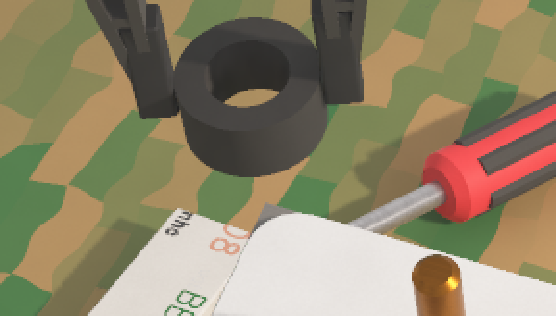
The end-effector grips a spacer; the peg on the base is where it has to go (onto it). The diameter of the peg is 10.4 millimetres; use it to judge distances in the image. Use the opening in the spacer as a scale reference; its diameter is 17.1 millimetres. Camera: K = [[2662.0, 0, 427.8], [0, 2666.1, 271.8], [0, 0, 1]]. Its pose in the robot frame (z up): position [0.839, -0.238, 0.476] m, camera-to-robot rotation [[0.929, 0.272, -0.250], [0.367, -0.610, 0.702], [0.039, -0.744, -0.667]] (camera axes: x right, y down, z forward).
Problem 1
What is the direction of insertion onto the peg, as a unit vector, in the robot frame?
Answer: [0.00, 0.31, -0.95]

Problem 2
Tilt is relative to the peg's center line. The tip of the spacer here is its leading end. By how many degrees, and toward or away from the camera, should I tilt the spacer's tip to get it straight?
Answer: 4 degrees, away from the camera.

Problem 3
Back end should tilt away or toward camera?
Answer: toward

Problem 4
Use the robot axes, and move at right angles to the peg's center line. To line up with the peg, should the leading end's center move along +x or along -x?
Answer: +x

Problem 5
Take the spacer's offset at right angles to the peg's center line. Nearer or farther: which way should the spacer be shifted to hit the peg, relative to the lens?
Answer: Nearer

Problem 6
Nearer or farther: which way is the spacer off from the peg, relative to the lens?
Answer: Farther

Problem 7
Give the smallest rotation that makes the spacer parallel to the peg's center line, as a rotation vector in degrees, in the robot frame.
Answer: [4, 1, 0]

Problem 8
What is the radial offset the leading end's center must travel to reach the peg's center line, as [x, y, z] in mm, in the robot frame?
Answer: [36.3, -0.7, -0.2]

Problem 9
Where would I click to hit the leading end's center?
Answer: (256, 121)

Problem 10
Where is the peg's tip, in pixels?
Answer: (435, 271)

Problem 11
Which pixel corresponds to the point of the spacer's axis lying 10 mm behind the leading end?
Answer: (250, 89)

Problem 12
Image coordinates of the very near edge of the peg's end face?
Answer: (438, 285)

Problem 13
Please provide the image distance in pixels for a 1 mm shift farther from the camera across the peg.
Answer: 4.0

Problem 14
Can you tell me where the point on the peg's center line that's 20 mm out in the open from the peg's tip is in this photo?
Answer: (428, 220)

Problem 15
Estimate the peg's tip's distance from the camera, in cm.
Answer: 56.2 cm

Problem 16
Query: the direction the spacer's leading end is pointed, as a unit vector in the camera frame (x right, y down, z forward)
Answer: [0.07, 0.59, 0.81]

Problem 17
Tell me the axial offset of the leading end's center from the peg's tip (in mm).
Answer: 38.1 mm

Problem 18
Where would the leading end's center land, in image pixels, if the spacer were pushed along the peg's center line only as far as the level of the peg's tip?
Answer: (279, 222)

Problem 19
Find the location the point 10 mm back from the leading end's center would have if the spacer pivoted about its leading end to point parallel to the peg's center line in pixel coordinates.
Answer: (249, 92)
